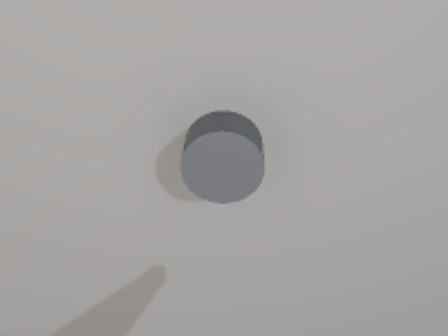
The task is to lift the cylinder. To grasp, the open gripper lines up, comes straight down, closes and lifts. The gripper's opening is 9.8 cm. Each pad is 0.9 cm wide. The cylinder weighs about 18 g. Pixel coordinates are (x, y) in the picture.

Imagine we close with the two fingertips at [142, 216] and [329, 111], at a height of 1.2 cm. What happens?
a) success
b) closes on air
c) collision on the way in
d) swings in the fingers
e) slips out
a
